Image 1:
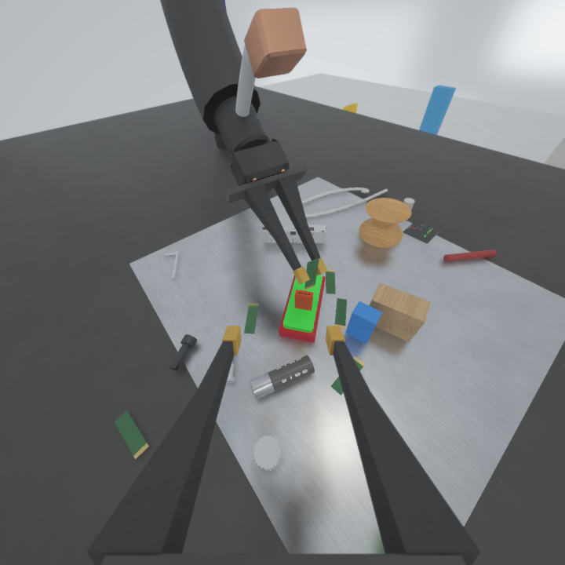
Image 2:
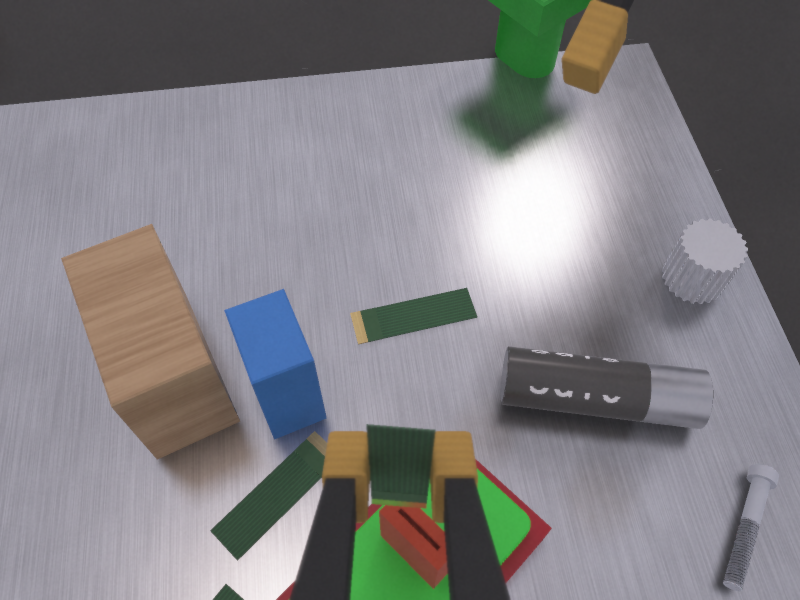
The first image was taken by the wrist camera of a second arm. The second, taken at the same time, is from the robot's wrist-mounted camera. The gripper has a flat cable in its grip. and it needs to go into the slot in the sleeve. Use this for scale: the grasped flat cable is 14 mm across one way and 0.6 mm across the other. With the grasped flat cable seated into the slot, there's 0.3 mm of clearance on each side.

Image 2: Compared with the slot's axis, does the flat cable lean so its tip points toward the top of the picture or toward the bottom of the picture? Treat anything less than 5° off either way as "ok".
ok

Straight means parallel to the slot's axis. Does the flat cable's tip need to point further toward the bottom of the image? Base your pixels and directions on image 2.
No

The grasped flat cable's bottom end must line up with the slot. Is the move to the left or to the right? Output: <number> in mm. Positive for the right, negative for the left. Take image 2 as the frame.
+5.4

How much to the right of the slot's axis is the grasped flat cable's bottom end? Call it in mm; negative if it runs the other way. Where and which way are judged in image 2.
-5.4

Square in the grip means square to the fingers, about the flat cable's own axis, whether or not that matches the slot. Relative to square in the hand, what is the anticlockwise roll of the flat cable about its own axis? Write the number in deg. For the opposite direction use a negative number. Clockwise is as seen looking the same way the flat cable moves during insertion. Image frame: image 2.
-5

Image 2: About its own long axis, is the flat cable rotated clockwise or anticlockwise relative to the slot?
anticlockwise

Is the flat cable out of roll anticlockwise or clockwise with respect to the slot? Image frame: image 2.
anticlockwise

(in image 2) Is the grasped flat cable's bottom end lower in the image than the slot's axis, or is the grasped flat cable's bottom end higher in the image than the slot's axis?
higher

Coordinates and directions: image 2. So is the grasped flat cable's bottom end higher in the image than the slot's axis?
yes

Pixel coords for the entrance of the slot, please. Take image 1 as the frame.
[304, 293]

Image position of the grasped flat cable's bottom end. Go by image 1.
[309, 288]

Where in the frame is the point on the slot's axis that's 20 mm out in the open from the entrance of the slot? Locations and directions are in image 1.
[304, 282]

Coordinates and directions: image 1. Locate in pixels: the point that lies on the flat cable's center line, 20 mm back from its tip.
[311, 277]

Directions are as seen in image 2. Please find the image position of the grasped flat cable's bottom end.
[399, 505]

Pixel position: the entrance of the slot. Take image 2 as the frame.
[418, 528]

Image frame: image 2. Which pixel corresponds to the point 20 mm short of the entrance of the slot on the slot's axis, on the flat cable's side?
[421, 508]

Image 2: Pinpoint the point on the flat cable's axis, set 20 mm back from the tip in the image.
[399, 477]

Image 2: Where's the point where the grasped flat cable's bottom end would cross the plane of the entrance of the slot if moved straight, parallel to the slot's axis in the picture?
[398, 515]

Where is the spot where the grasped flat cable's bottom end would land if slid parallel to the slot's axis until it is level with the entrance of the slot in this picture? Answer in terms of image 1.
[309, 293]
